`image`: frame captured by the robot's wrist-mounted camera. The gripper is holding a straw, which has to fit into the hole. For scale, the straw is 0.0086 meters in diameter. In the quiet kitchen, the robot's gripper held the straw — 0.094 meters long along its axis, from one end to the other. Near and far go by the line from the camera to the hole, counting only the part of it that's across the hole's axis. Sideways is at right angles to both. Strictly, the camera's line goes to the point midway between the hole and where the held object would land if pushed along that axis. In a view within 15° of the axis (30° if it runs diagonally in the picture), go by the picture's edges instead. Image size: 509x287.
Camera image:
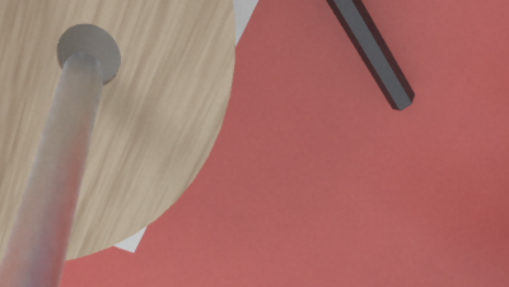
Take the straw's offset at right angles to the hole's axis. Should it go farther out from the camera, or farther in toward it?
Farther in toward the camera, 3.2 mm.
